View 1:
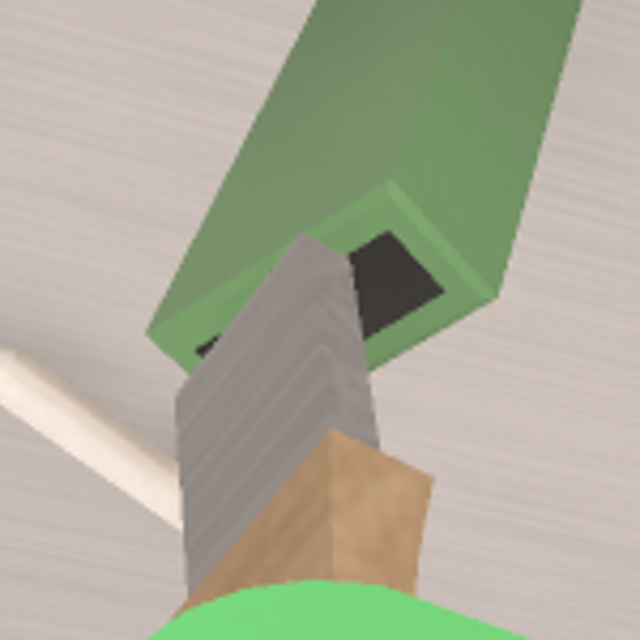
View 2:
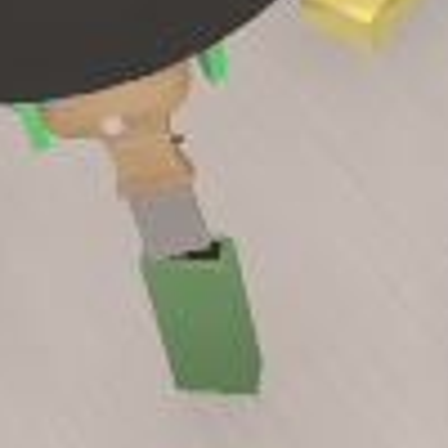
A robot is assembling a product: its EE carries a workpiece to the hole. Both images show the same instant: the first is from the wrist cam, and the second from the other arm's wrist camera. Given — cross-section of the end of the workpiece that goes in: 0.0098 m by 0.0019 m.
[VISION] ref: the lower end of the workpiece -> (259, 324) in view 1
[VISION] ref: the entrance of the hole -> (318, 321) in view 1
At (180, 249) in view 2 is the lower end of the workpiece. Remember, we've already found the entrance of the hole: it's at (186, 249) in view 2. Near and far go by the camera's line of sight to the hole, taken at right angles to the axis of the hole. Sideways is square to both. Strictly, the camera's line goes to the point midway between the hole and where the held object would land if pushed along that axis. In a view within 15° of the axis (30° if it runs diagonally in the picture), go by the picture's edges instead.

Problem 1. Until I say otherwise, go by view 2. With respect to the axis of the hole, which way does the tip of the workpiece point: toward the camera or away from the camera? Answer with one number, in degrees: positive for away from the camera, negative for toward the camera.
-16

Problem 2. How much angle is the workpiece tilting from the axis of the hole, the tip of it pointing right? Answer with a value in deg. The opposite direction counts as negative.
+4

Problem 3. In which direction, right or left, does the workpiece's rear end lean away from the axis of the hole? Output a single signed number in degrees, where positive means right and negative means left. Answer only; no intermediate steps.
-4

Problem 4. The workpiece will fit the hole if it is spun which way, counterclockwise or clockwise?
clockwise

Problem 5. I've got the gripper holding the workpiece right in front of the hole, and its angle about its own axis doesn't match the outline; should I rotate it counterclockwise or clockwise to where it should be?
Rotate it 13° clockwise.

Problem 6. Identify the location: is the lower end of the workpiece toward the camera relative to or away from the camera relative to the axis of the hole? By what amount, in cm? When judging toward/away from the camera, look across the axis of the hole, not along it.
toward, 0.20 cm

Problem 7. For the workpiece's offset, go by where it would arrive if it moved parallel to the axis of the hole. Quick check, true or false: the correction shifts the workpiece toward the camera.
False

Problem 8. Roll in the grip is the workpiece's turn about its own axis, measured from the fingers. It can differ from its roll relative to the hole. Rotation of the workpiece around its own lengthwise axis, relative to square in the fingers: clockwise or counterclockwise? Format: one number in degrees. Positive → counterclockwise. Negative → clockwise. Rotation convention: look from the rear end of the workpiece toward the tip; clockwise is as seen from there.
-18

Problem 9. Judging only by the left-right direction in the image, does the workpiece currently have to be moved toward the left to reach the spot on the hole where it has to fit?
No

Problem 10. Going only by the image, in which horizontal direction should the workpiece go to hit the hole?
Rightward

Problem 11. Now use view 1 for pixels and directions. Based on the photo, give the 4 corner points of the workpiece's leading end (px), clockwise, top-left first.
(301, 231), (344, 255), (221, 410), (178, 390)

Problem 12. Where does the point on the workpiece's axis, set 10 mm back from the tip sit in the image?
(278, 490)

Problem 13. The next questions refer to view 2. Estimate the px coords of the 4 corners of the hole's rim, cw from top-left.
(153, 238), (222, 242), (218, 260), (149, 256)

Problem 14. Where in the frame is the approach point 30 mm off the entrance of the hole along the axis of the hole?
(156, 136)

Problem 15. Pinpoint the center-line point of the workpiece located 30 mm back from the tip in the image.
(126, 101)

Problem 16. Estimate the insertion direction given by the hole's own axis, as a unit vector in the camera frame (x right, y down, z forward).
[0.08, 0.73, 0.68]

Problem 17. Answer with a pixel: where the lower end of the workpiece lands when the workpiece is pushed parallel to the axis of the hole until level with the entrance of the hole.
(183, 261)

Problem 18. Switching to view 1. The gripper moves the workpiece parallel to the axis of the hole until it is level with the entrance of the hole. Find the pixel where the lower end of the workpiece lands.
(279, 281)
